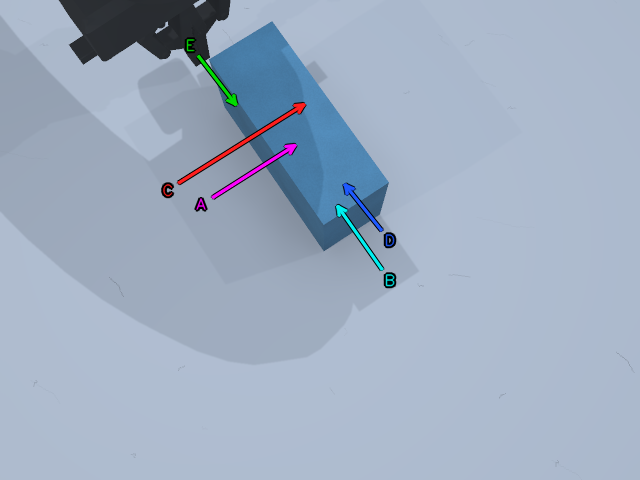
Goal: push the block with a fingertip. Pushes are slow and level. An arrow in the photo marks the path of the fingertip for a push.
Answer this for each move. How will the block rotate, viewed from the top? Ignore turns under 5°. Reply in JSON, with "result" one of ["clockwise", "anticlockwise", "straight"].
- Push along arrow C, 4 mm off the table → {"result": "clockwise"}
